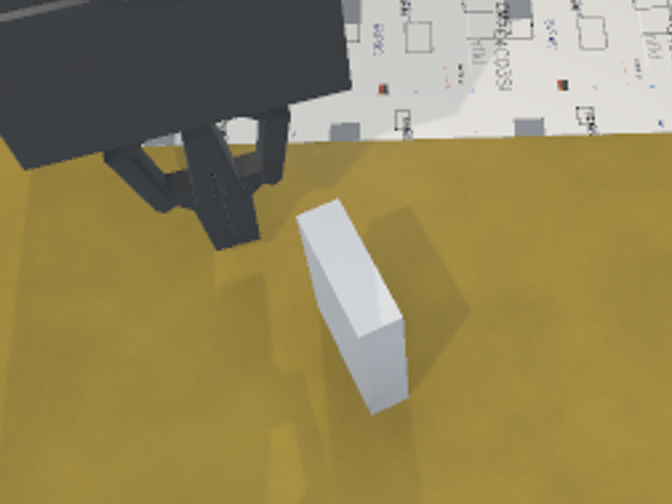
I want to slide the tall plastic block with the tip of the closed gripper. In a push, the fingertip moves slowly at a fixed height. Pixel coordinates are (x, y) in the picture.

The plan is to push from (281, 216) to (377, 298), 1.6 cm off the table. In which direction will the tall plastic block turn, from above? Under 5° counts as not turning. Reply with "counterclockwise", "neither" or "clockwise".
clockwise
